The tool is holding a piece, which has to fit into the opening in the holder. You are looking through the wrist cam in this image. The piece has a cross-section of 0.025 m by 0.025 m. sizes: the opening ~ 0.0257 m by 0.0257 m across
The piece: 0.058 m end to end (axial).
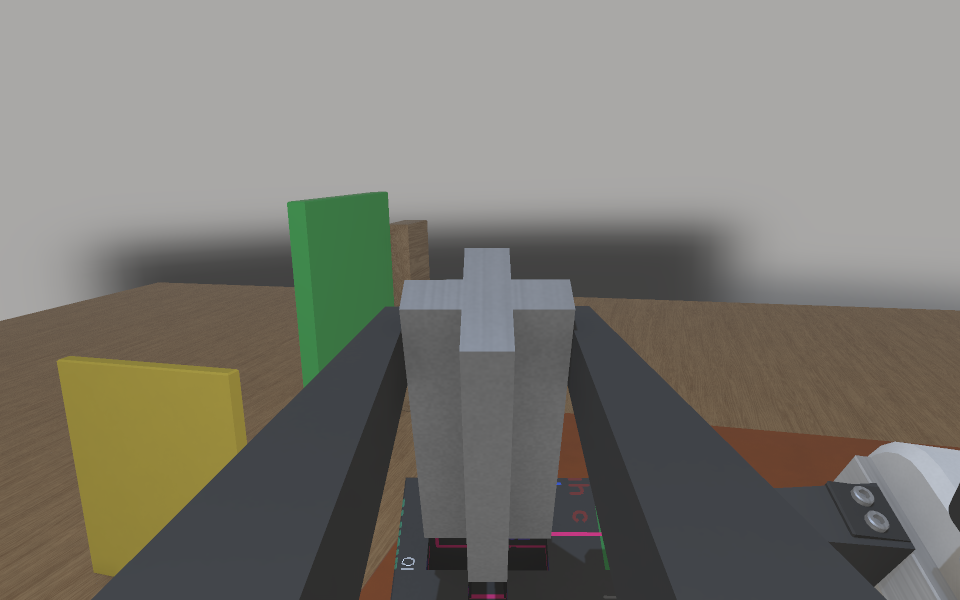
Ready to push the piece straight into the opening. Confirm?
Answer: Yes. It's lined up and straight, so slide it straight in.
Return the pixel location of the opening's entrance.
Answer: (487, 552)
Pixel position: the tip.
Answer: (487, 521)
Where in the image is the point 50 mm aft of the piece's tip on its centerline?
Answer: (487, 333)
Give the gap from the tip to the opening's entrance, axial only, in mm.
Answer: 11.3 mm
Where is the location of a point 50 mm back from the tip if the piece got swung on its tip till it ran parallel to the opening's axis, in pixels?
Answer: (487, 333)
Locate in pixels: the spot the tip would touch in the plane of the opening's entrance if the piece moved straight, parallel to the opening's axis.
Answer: (487, 552)
